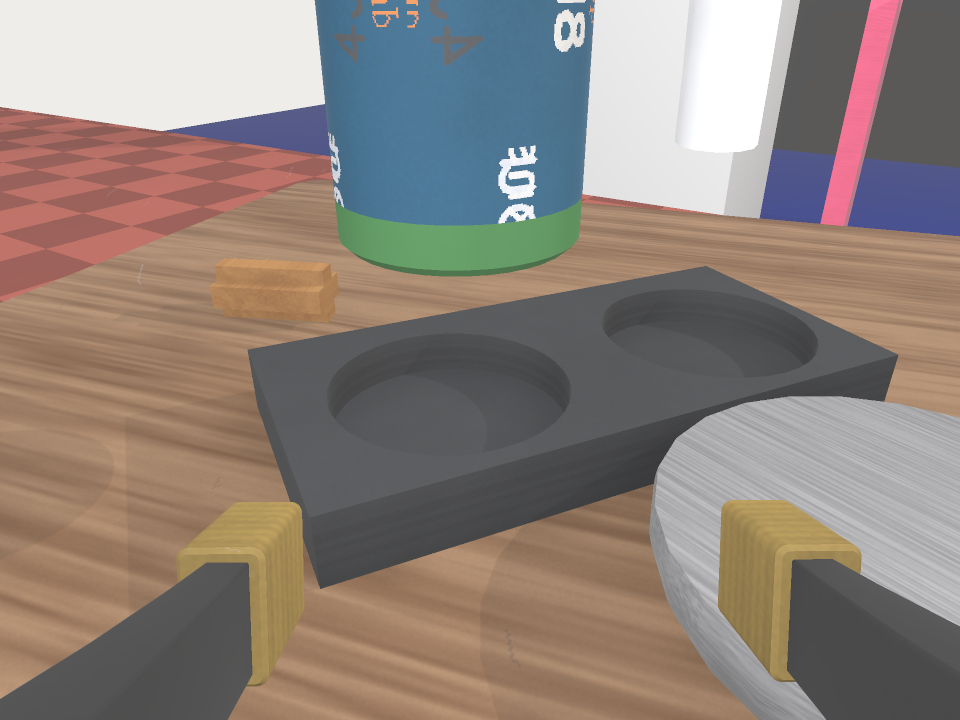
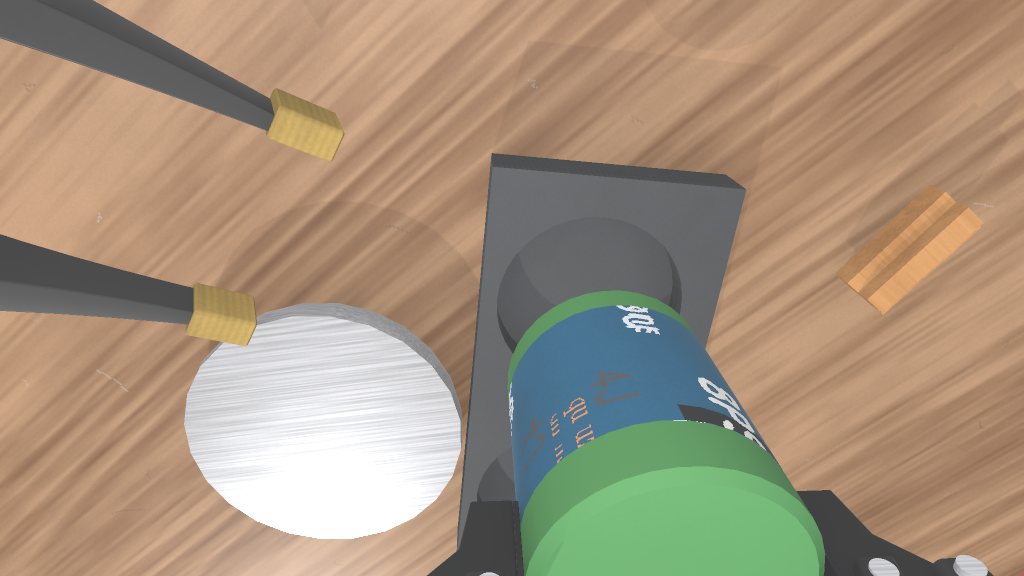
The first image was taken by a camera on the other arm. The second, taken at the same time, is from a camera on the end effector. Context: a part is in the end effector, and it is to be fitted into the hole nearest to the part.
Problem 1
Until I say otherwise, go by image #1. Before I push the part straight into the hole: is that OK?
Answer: Not yet. Shift the part 3 mm left. Then push it straight in.
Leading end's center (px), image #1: [459, 237]
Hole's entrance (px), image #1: [449, 385]
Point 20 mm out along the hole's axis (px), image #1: [447, 312]
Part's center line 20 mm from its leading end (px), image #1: [458, 146]
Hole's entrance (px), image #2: [589, 306]
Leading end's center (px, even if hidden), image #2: [604, 375]
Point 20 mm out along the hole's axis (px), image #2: [600, 335]
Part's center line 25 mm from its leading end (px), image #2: [622, 431]
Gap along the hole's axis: 39 mm
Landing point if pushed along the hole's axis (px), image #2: [583, 313]
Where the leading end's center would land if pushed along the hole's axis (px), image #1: [462, 385]
